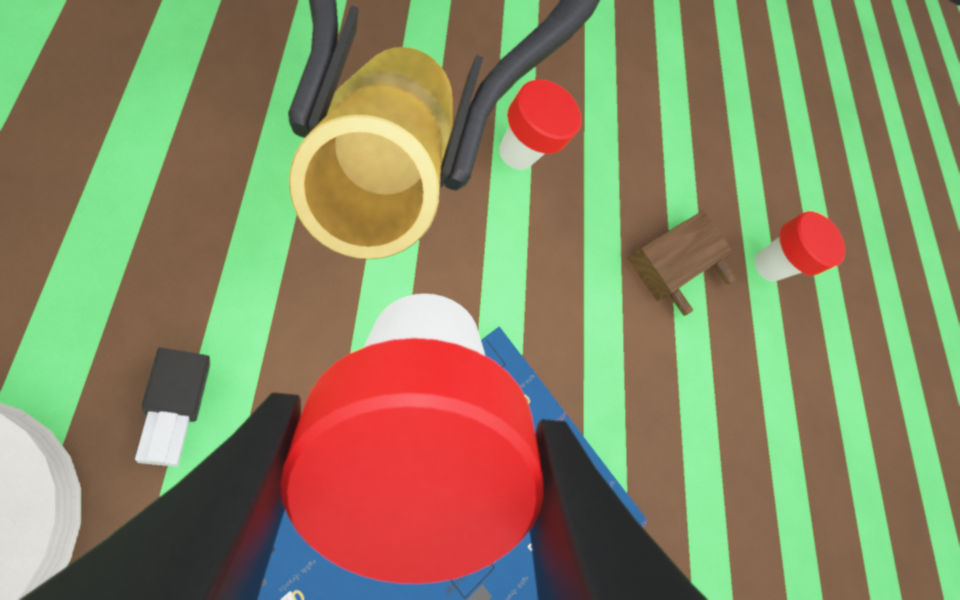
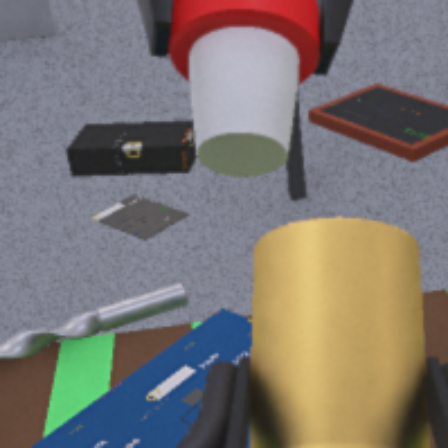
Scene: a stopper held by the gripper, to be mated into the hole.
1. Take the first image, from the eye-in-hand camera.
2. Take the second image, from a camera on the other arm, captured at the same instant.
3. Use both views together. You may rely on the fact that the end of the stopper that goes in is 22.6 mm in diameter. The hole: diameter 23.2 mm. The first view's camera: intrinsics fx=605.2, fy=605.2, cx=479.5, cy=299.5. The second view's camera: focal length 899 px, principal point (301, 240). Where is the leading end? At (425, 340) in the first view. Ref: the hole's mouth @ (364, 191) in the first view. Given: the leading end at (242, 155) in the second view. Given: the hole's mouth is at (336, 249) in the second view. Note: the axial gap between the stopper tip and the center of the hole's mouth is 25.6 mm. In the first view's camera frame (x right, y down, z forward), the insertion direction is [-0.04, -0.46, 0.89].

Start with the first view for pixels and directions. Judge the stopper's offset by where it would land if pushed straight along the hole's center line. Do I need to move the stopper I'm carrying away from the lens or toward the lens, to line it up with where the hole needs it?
I need to move it toward the lens.

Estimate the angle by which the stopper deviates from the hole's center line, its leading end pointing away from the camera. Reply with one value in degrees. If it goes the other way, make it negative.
-2

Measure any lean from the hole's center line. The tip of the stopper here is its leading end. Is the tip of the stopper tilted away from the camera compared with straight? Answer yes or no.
no

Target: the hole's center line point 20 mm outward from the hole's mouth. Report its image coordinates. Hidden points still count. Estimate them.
(348, 227)

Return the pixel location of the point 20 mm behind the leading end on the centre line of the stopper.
(419, 416)

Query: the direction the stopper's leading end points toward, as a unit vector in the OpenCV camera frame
[-0.04, -0.48, 0.87]

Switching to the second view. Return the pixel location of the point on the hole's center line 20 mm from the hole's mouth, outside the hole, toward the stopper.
(334, 149)

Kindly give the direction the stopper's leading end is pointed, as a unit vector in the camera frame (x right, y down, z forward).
[0.01, 0.92, -0.40]

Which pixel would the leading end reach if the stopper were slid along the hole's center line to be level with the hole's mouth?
(238, 275)

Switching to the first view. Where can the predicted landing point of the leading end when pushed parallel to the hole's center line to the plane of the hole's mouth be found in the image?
(430, 277)

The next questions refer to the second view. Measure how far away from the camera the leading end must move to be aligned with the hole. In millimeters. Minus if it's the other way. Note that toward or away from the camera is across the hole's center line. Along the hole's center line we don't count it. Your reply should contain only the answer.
-13.6

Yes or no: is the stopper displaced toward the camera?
No
